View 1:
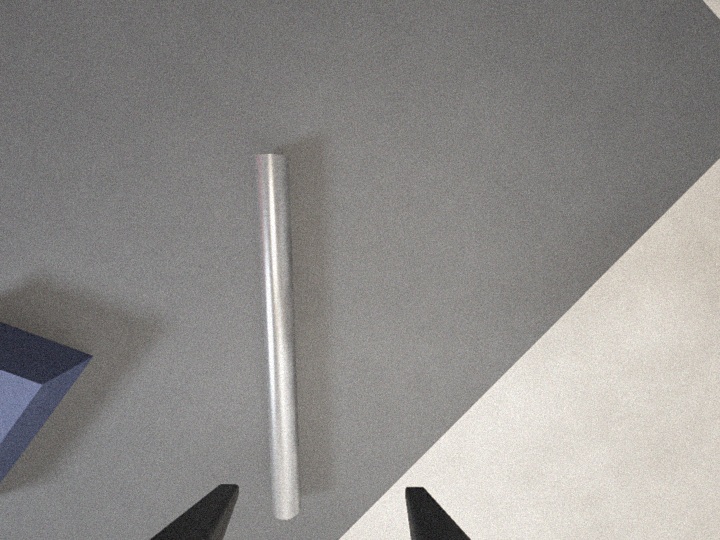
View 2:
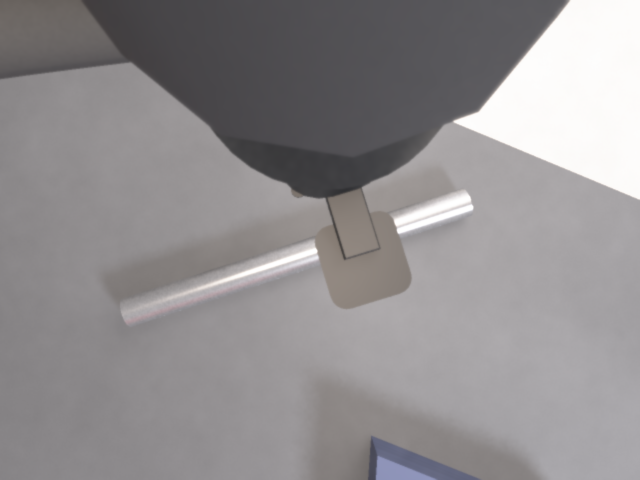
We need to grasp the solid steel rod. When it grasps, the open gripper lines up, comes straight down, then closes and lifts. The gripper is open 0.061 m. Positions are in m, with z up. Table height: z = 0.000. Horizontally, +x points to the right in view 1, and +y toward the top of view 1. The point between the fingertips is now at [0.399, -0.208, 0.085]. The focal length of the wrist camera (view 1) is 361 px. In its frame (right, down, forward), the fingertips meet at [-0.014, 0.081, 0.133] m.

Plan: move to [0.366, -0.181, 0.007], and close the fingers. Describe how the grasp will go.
It's held firmly, and lifts cleanly.

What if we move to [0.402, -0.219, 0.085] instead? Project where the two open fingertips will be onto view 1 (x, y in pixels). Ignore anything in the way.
[248, 514] and [411, 516]

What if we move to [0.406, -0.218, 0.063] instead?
[273, 470] and [414, 472]

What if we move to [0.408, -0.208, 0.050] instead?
[283, 431] and [414, 433]
